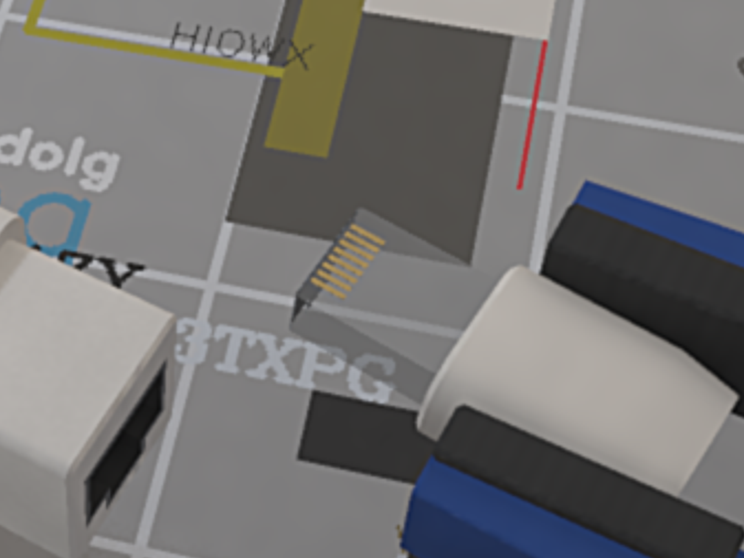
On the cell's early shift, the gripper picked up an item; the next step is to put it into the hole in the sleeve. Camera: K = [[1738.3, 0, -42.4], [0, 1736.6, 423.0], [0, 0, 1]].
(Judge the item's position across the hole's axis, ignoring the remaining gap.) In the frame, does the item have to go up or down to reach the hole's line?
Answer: It has to go down in the frame.

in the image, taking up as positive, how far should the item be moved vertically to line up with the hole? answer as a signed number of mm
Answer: -21.4 mm

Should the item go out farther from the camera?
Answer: No

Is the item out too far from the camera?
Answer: Yes

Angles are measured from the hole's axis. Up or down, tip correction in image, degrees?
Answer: Down 5°
